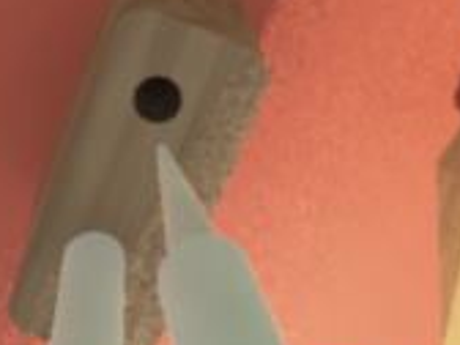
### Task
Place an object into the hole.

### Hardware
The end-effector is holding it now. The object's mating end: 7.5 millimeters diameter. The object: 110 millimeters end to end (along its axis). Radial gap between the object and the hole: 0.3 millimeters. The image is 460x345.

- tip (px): [161, 148]
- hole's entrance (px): [157, 99]
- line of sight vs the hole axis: 15°
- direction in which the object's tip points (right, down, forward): [-0.19, -0.35, 0.92]
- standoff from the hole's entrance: 26 mm
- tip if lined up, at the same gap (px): [159, 148]
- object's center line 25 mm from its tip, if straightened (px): [164, 209]
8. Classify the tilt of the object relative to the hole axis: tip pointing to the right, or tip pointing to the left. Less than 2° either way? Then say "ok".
left
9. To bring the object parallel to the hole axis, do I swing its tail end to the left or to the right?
left
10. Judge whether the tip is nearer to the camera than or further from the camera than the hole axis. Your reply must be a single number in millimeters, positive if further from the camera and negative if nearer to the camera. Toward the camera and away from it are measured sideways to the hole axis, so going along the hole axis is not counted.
0
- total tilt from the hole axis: 5°
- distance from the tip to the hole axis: 0 mm
